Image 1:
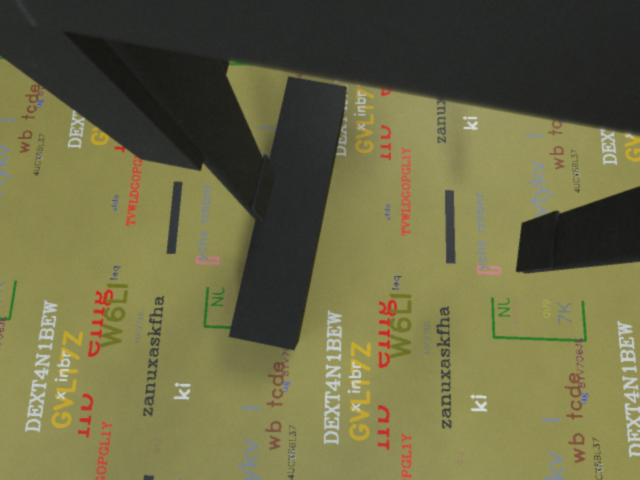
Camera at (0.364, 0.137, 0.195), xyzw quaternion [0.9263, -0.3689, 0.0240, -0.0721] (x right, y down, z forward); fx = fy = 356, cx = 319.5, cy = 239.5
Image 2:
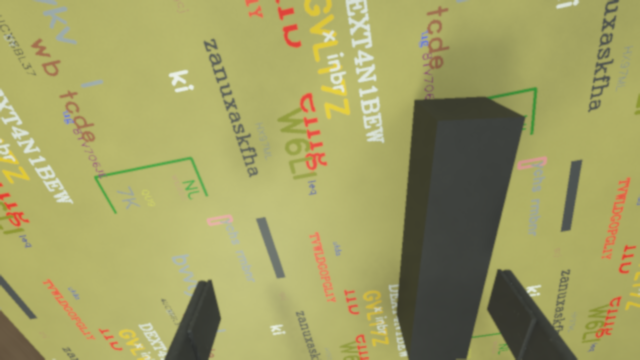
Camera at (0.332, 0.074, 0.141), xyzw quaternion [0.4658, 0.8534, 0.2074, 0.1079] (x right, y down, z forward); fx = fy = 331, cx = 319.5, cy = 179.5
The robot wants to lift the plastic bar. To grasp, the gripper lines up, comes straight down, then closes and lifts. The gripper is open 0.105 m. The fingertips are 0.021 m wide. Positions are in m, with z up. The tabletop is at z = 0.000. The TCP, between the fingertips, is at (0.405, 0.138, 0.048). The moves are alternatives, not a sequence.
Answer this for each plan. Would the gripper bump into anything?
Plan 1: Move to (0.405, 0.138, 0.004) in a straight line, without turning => Yes.
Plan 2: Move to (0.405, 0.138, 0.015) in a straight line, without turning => Yes.
